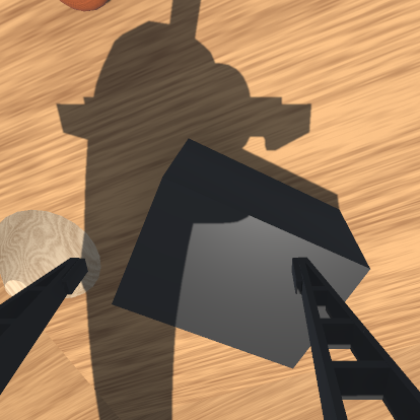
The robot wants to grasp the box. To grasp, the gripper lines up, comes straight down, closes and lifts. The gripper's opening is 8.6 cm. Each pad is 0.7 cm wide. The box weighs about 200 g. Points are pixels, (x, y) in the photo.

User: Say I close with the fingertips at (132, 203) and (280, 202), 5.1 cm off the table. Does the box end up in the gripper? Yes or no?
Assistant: No
